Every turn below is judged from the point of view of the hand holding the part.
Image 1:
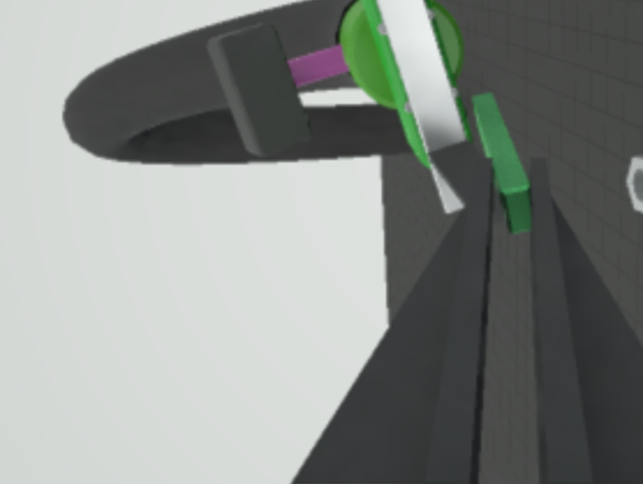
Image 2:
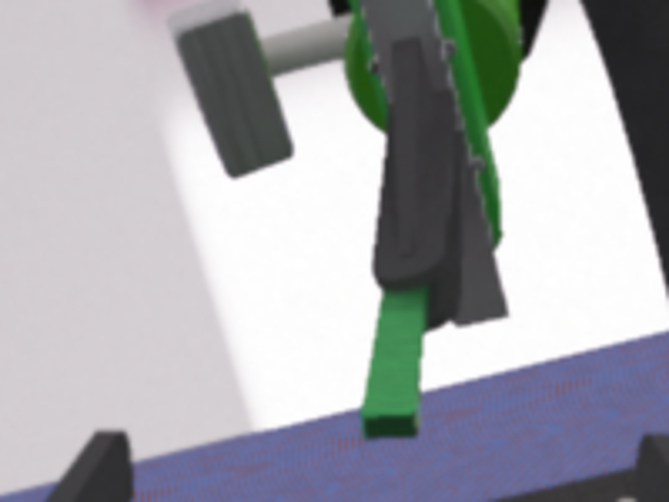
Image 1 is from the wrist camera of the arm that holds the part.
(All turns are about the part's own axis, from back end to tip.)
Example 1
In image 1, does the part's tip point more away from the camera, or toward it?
Away
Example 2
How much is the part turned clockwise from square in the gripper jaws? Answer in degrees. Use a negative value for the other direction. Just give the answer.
-11
